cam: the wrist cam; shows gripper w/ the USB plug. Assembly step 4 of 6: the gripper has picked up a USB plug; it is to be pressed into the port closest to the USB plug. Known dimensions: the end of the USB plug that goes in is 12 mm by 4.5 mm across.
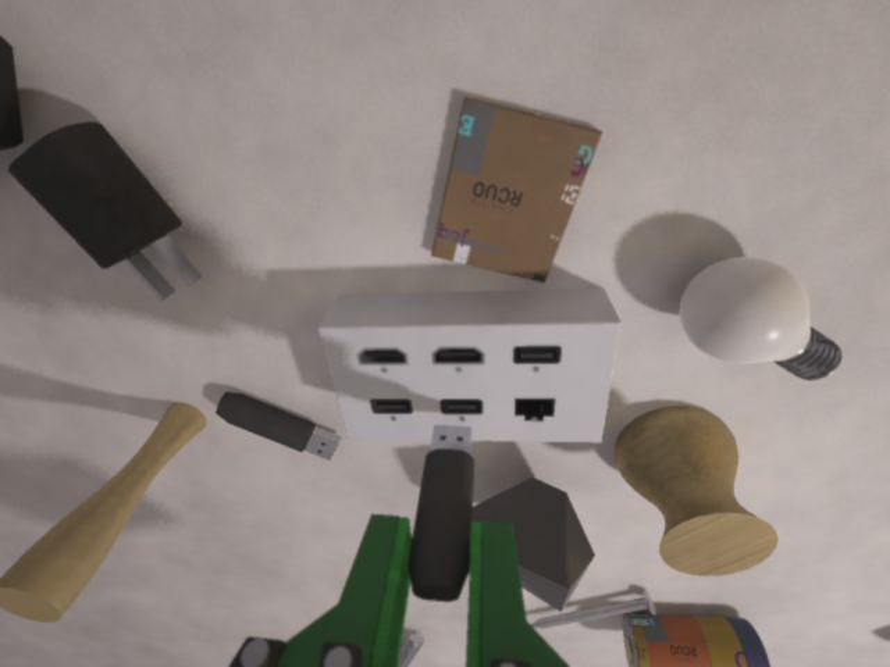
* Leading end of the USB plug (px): (452, 430)
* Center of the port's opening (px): (461, 406)
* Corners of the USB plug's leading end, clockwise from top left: (434, 424), (471, 426), (471, 436), (434, 434)
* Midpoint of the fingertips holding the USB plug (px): (441, 541)
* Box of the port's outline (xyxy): [442, 401, 480, 412]
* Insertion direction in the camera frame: [0.09, -0.53, 0.84]
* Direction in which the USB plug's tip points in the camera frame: [0.09, -0.53, 0.84]
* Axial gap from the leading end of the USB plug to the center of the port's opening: 0.0075 m
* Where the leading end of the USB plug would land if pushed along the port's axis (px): (454, 414)
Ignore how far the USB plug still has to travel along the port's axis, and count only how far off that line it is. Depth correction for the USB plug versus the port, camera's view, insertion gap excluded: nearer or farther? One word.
nearer
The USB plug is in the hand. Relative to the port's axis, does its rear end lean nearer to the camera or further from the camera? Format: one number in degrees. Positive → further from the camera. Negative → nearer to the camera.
0
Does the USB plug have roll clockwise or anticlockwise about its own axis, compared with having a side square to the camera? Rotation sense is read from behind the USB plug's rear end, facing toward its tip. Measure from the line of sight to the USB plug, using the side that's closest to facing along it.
Anticlockwise
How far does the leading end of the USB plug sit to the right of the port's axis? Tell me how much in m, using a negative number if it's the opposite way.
-0.0021
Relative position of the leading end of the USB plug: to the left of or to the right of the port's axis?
Left
